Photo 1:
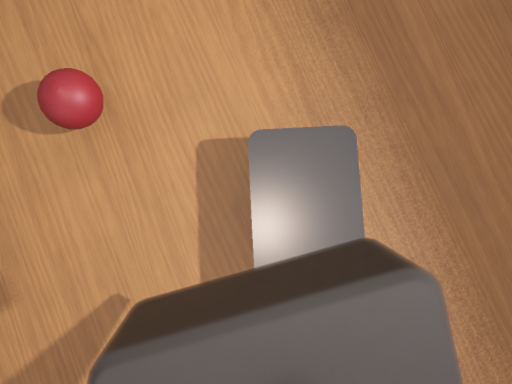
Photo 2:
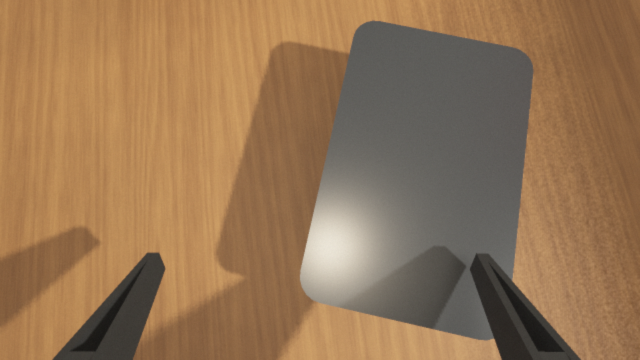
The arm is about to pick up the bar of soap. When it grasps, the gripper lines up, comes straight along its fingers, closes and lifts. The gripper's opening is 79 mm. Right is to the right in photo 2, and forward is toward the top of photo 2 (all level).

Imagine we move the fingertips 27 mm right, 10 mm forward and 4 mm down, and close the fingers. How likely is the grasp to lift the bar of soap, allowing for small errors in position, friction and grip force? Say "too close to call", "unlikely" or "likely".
too close to call
